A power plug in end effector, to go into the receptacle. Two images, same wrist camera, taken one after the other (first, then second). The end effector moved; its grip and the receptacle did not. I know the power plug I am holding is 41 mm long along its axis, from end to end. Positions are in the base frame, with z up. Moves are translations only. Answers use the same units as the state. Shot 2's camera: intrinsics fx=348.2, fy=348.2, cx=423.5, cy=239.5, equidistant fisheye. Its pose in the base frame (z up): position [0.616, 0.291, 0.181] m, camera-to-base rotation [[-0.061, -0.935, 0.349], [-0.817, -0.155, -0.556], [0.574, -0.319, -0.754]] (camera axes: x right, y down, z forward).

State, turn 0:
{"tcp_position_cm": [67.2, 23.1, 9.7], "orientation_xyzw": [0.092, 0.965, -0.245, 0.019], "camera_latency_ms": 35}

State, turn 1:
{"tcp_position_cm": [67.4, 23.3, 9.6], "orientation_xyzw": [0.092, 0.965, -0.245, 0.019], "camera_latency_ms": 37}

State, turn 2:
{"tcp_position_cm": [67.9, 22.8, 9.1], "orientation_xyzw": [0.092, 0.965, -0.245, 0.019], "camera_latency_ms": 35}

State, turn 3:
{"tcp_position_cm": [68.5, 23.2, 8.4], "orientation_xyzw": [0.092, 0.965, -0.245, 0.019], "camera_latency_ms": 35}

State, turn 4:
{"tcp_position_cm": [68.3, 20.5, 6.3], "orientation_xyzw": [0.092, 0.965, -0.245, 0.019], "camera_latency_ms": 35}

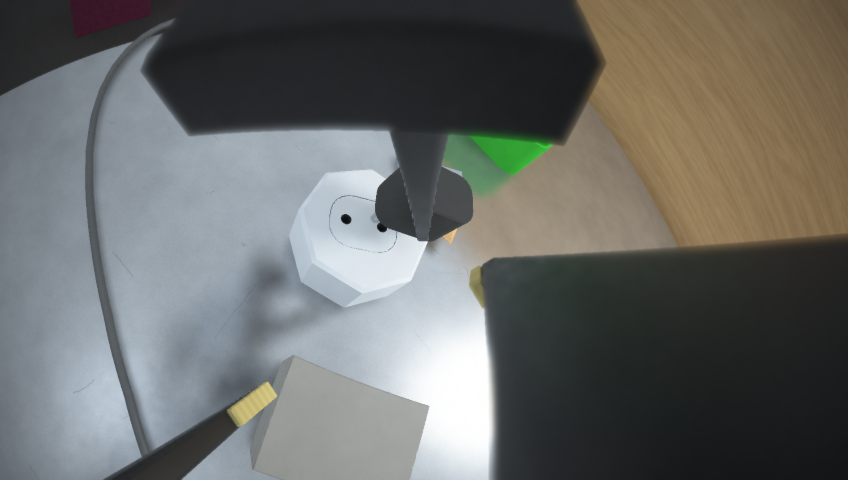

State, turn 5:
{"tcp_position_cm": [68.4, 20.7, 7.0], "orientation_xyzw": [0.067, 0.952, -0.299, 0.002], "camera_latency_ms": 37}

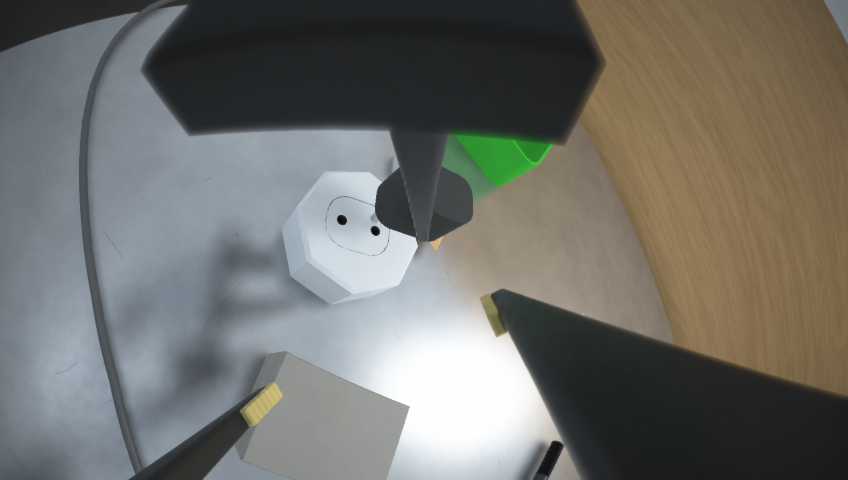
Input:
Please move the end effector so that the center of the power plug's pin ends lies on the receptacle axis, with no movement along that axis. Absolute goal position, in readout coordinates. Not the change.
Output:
[68.6, 21.9, 7.0]
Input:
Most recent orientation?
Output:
[0.067, 0.952, -0.299, 0.002]
